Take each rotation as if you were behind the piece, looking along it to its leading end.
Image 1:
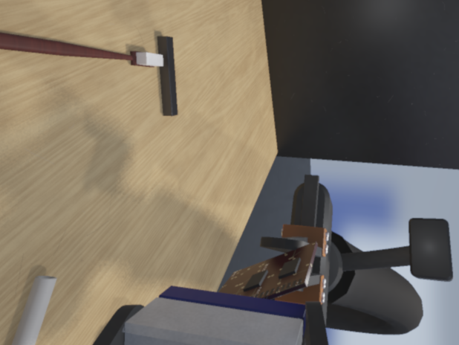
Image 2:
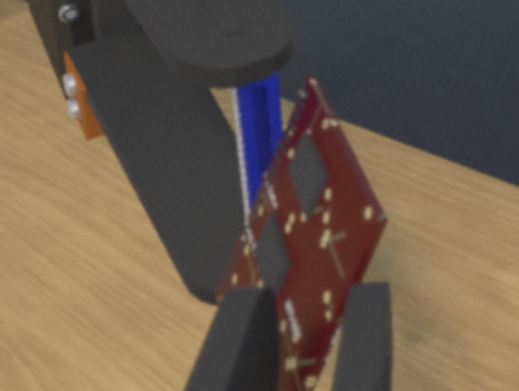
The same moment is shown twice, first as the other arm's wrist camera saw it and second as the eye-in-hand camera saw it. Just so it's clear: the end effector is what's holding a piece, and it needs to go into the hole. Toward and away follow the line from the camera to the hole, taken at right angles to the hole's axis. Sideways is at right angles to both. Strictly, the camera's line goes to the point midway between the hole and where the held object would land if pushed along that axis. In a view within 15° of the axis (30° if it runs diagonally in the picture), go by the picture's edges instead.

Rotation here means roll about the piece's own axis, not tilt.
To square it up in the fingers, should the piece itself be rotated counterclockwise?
Yes
